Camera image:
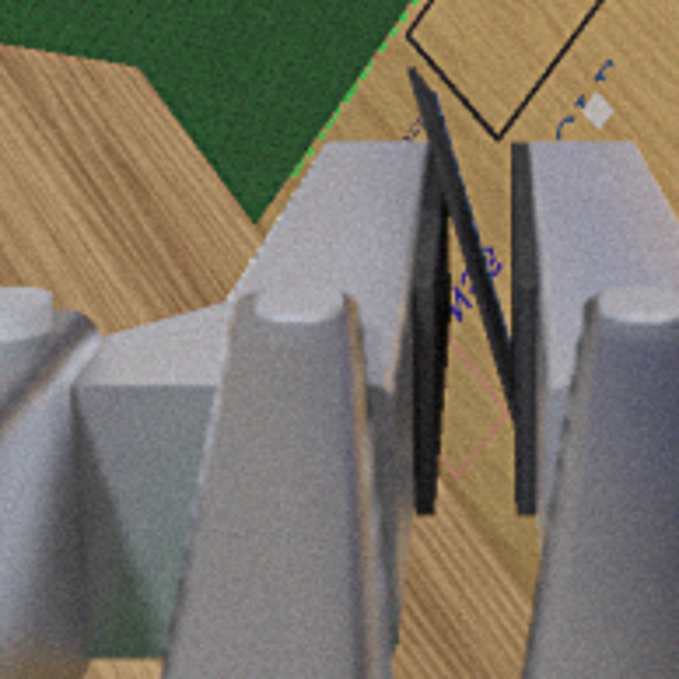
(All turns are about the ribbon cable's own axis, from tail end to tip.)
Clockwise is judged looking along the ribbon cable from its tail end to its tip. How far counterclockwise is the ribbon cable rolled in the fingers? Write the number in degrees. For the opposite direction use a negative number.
17
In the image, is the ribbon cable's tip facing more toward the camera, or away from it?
Away
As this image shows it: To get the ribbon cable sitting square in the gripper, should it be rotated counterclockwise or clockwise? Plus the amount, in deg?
17° clockwise
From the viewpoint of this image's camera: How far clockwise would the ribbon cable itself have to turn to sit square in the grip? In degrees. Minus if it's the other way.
17
